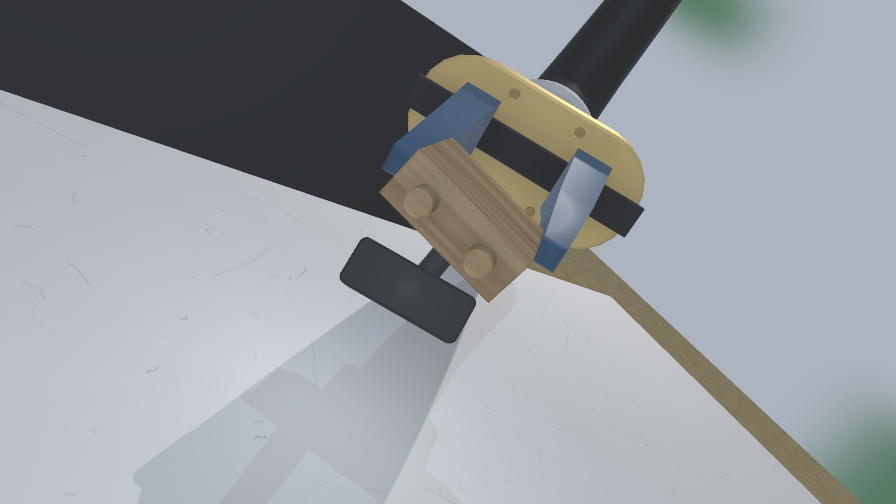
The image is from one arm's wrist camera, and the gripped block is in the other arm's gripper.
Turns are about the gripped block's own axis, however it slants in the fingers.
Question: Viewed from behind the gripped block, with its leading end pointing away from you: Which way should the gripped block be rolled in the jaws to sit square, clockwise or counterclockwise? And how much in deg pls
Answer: Clockwise, 14°
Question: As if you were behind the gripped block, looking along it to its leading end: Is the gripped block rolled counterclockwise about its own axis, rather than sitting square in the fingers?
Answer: Yes
